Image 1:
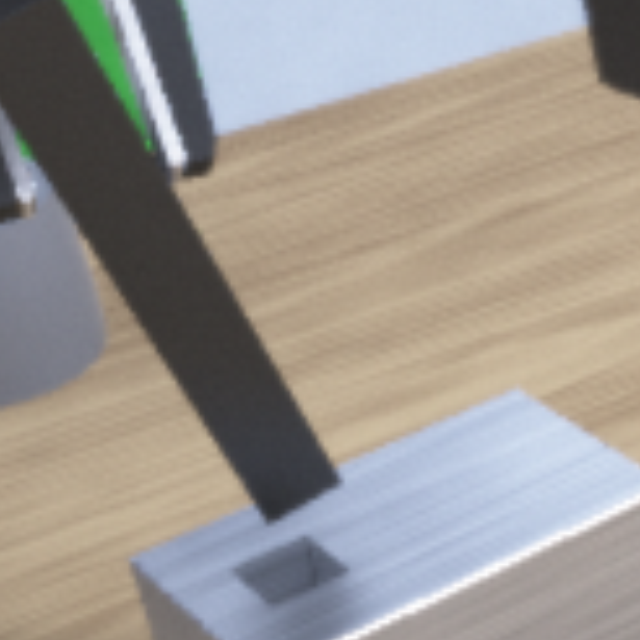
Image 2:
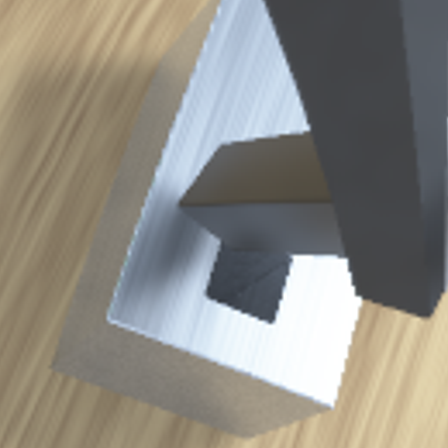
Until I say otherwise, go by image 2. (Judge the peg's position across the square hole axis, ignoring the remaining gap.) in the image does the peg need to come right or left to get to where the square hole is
right

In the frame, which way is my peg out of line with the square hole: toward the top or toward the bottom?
top

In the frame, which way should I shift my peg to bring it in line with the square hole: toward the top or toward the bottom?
bottom

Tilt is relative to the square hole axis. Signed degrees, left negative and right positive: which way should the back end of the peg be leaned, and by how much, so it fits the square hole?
-2°

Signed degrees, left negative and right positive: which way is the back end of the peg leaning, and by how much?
+2°

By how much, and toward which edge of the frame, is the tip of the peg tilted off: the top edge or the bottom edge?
18° toward the top edge

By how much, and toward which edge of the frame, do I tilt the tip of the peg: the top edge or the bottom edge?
18° toward the bottom edge

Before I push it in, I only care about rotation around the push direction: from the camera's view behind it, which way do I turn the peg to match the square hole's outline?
Counterclockwise

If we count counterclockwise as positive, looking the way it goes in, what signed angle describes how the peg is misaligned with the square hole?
-12°

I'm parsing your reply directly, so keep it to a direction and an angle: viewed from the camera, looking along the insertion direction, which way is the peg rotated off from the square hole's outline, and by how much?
clockwise 12°
